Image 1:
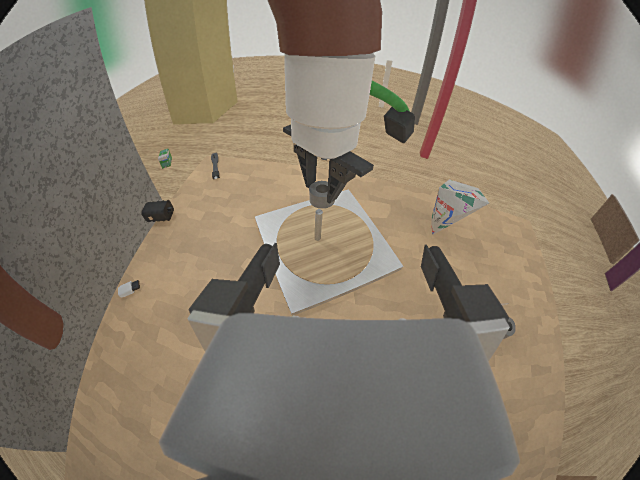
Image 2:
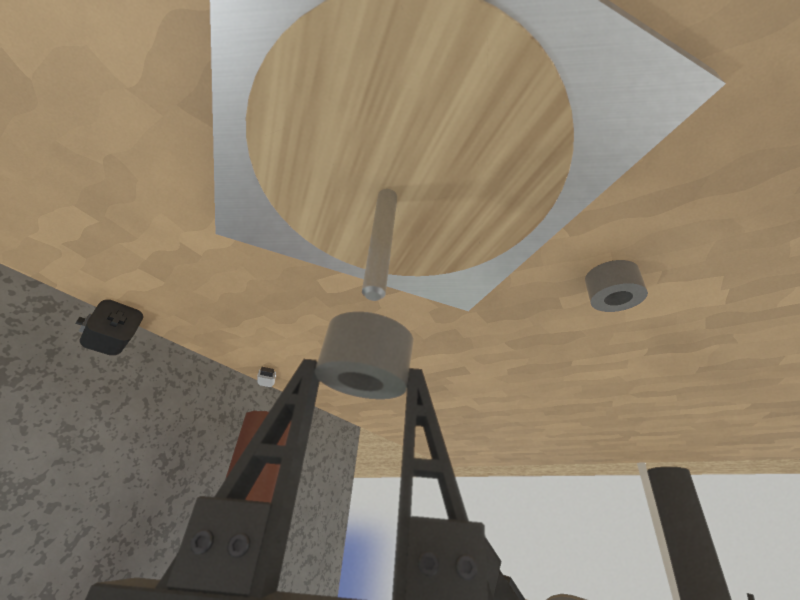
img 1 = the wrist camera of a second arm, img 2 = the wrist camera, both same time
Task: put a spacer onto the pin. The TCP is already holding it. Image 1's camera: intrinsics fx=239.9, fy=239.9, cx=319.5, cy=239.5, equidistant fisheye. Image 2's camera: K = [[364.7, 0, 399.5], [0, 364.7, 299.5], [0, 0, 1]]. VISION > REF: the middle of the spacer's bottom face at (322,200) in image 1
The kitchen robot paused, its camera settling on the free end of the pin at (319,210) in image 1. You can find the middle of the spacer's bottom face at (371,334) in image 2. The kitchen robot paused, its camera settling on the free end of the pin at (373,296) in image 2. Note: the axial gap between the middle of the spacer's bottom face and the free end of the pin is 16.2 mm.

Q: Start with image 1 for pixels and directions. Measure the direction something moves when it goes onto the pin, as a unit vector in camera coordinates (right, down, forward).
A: [-0.04, 0.58, 0.81]

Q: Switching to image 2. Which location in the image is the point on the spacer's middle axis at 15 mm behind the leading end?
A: (361,379)

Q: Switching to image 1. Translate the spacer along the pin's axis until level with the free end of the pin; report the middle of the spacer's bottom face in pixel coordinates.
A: (321,210)

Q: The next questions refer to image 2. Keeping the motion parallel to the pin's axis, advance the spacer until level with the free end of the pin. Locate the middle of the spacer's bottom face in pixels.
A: (376,292)

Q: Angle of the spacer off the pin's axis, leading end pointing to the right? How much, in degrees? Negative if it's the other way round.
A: +4.1

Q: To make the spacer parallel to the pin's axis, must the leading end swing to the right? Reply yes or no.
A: no

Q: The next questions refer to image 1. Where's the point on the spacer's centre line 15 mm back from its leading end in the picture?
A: (322,189)

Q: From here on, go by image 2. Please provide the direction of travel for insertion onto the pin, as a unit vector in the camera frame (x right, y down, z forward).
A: [0.08, -0.83, 0.56]

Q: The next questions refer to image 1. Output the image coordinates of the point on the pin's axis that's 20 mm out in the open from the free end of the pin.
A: (319,198)

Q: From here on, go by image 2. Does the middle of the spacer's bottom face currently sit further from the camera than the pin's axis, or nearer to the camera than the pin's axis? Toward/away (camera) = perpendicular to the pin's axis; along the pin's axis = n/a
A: nearer

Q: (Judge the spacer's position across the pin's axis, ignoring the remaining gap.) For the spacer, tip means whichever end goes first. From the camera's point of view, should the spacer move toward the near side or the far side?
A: Toward the far side.

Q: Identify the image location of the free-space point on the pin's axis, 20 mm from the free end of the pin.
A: (365,348)

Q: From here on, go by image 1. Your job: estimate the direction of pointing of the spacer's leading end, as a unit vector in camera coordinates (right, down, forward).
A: [0.00, 0.63, 0.78]

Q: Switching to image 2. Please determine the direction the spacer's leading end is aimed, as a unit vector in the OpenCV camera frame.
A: [0.15, -0.81, 0.56]

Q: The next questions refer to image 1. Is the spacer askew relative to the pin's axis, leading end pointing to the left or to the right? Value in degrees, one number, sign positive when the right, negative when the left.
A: +2.8

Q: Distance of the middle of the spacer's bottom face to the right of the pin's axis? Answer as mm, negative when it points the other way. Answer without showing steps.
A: +2.6
